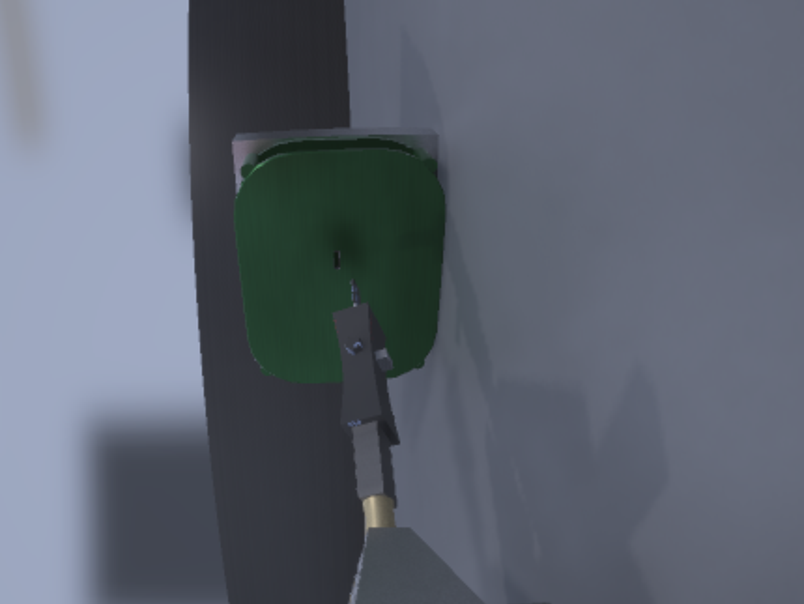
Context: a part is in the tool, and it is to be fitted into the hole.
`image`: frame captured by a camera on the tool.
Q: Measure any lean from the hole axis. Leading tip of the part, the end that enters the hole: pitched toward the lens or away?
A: Toward the lens
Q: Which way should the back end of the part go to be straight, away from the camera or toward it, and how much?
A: Toward the camera, 18 degrees.
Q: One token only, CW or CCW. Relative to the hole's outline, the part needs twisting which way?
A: CW
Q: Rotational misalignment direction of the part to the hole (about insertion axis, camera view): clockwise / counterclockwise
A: counterclockwise
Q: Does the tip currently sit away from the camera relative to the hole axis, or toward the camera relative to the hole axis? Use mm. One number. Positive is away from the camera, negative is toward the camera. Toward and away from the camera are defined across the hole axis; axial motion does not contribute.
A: 2.0
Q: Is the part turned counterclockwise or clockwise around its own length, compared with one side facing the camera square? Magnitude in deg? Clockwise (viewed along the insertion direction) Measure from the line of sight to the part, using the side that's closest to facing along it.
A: Hard to tell from this view: somewhere between 4° clockwise and 24° counterclockwise. I'd look again from closer, or from another side.
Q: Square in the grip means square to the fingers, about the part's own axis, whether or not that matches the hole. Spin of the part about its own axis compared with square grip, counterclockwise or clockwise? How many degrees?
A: Unclear from this view: probably between 9° counterclockwise and 38° counterclockwise. I'd look again from closer, or from another side.
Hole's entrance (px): [337, 260]
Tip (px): [355, 283]
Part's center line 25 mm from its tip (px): [362, 350]
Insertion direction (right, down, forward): [-0.04, -0.58, 0.81]
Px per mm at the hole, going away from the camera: 2.9
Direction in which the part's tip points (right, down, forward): [-0.05, -0.81, 0.59]
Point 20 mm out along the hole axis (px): [340, 289]
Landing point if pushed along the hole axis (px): [351, 264]
